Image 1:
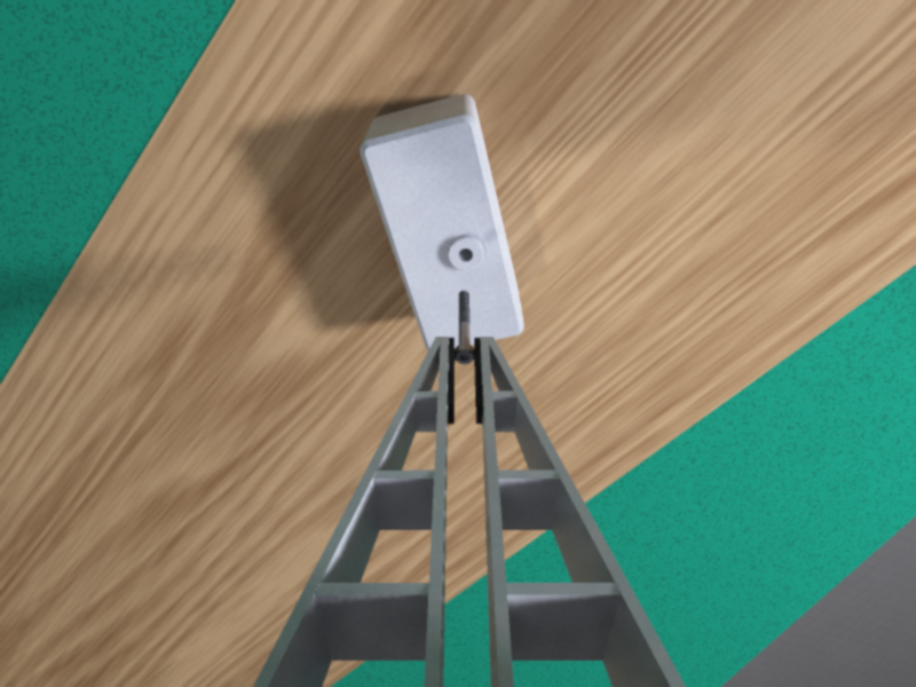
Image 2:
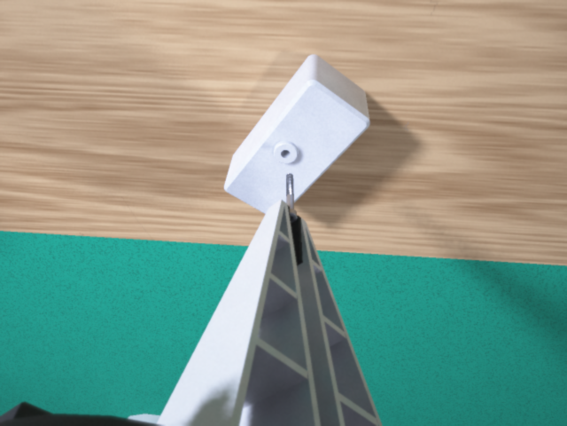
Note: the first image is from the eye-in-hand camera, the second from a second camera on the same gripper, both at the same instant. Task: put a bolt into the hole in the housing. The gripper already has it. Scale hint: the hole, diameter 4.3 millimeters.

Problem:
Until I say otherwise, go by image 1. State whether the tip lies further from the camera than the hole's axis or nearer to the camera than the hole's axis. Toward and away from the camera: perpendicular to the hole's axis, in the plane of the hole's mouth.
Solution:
further

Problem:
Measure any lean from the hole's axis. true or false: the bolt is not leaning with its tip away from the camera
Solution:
true

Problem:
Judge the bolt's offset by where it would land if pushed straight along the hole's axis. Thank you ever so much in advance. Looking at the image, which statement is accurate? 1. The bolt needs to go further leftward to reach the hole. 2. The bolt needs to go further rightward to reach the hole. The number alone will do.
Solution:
2

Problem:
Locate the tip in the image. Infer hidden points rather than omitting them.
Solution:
[463, 294]

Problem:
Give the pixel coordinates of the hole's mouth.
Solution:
[465, 255]

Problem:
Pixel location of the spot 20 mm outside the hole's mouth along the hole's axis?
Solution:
[466, 287]

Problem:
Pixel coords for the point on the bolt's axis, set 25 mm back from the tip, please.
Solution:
[464, 352]

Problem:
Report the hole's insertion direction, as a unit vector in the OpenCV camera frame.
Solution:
[0.00, -0.54, 0.84]

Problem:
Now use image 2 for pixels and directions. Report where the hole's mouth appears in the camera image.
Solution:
[285, 154]

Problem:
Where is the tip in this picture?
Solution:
[289, 176]

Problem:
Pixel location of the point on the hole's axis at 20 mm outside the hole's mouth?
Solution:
[282, 182]

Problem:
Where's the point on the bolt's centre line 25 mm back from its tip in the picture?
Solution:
[290, 215]

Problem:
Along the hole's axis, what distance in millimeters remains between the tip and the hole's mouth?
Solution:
18 mm

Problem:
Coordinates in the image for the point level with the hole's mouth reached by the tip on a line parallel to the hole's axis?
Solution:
[292, 151]

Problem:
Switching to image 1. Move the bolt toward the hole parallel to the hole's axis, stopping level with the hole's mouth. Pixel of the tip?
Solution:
[463, 265]

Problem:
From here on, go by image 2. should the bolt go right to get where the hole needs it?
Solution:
no

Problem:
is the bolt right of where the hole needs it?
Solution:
yes

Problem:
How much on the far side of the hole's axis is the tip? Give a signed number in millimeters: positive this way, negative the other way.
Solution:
-2

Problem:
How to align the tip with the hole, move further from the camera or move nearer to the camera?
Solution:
further
